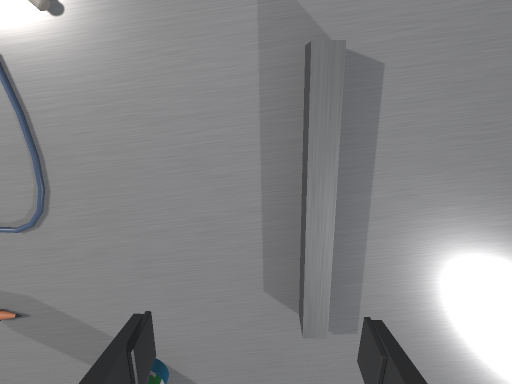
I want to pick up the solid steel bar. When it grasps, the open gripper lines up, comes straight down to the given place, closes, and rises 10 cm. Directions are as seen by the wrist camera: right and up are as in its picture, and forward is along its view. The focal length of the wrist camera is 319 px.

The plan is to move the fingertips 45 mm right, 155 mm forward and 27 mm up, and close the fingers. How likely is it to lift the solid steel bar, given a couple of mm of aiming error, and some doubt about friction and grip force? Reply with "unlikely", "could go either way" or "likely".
likely

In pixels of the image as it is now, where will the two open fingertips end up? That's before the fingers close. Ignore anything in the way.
(271, 214) and (352, 216)
